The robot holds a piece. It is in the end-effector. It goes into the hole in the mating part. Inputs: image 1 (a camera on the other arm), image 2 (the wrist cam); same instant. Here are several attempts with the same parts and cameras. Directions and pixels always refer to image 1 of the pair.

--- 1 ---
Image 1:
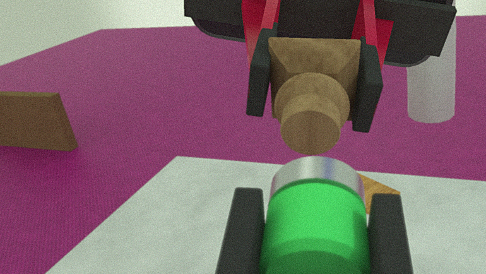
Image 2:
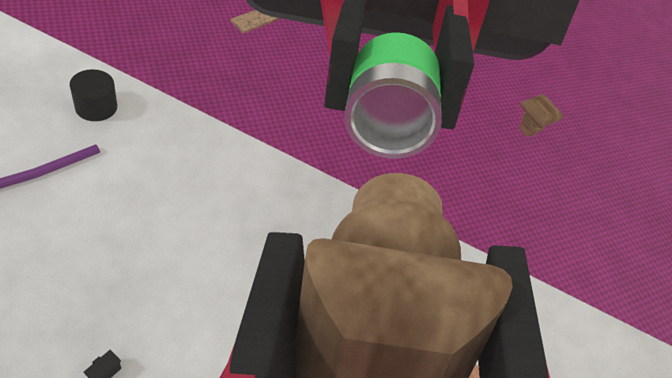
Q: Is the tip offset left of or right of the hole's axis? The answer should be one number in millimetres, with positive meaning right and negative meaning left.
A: -2.6
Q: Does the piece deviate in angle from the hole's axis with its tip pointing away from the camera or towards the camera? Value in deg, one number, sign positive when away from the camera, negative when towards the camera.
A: 0
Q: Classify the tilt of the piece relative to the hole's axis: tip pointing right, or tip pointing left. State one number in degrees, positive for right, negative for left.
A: 0
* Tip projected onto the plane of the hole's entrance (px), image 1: [306, 198]
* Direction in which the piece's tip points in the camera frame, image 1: [-0.06, 0.61, -0.79]

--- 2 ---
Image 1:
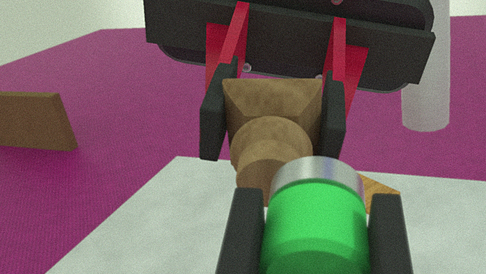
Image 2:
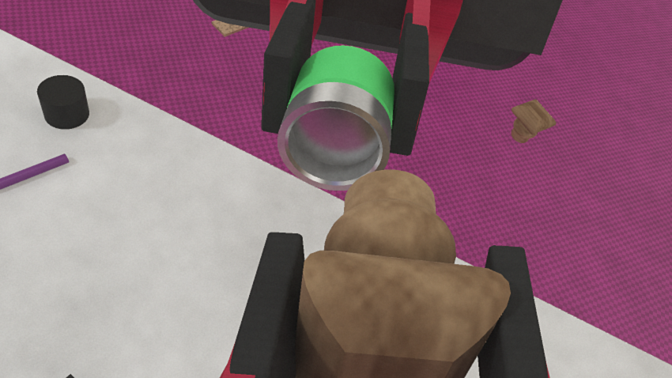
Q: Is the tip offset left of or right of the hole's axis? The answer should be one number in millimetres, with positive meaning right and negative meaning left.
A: -12.2
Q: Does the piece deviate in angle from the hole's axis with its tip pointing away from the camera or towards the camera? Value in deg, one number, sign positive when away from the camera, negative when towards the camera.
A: -5
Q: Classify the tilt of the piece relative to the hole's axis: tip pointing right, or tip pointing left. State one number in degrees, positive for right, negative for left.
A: 3
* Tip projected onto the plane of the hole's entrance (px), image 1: [266, 202]
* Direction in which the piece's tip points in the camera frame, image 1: [0.01, 0.54, -0.84]
